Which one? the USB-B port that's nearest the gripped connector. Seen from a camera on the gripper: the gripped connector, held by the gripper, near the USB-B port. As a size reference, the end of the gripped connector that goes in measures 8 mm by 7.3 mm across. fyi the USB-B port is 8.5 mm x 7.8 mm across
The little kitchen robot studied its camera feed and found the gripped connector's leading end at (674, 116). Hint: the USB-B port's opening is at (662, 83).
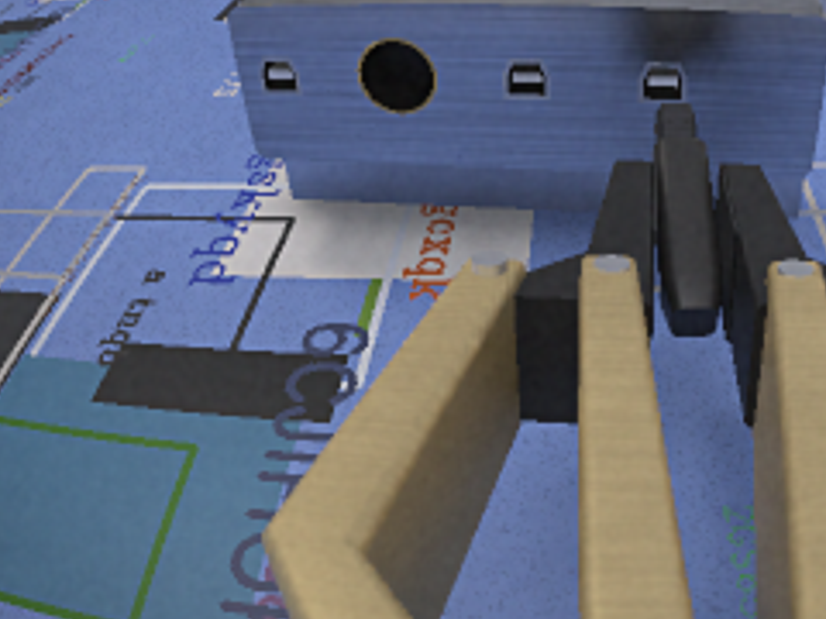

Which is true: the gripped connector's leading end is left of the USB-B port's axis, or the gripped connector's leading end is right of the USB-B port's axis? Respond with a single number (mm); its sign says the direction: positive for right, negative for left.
2
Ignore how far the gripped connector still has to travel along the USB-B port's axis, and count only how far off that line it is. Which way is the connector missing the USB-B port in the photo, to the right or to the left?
It's missing it to the right.
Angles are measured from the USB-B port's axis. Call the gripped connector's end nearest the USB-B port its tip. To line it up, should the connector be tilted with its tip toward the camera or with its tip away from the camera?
Tilt it 13° with its tip away from the camera.
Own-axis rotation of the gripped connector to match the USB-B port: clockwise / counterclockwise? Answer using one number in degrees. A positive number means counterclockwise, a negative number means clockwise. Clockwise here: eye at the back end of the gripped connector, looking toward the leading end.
0
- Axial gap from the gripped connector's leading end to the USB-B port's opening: 16 mm
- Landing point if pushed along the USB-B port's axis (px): (674, 81)
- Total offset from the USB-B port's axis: 3 mm
